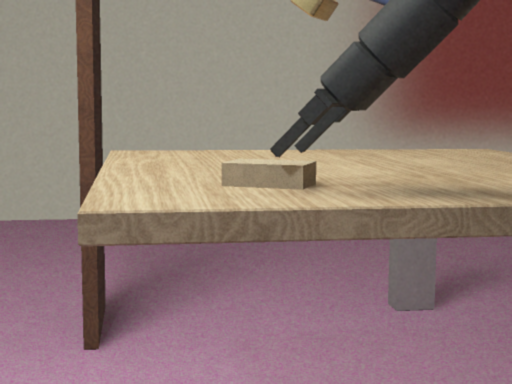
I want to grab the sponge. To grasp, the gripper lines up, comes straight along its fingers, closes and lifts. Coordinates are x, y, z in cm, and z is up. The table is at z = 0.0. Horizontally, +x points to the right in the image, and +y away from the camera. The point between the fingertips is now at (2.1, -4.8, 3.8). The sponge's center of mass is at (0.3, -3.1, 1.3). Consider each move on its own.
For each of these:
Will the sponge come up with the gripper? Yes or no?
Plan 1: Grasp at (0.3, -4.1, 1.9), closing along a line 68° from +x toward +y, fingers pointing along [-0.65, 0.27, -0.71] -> No
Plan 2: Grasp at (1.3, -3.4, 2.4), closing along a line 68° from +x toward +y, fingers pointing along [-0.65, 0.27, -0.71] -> Yes
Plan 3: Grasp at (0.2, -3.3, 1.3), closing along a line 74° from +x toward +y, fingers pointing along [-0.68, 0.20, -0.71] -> Yes
